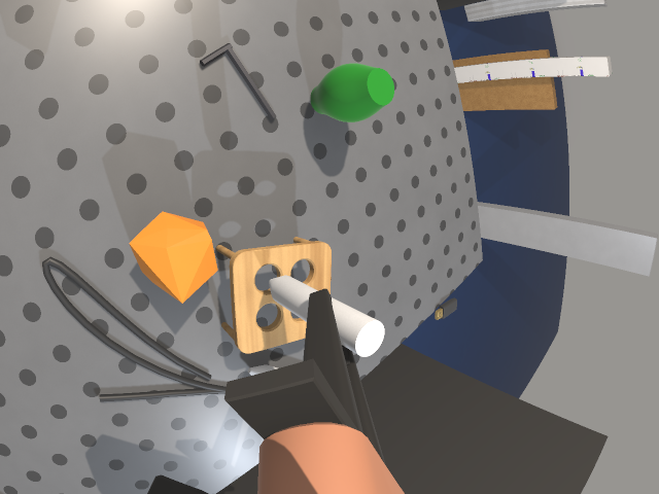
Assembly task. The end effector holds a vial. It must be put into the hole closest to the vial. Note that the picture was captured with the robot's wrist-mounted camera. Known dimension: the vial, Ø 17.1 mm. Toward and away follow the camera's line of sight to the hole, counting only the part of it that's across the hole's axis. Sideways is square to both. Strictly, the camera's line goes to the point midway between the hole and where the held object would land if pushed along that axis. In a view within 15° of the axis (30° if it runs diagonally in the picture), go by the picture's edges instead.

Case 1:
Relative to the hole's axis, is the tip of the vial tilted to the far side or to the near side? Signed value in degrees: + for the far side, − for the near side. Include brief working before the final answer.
If it were straight, the vial would be seen about 33° from end-on
It's seen about 33° from end-on
Its tail end leans 33 - 33 = 0°
Answer: 0
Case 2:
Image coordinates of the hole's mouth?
(268, 279)
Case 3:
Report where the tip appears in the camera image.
(271, 282)
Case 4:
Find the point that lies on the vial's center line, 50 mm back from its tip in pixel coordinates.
(317, 309)
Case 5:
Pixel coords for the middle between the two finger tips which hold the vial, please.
(328, 312)
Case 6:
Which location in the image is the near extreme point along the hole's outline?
(257, 272)
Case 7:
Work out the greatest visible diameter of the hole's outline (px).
29 px
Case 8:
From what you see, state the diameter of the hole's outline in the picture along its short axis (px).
25 px
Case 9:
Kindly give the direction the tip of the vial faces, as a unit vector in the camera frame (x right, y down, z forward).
[-0.62, -0.20, 0.76]
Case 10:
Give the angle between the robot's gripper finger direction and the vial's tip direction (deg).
35 degrees
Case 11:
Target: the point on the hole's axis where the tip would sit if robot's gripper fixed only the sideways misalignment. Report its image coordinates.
(273, 281)
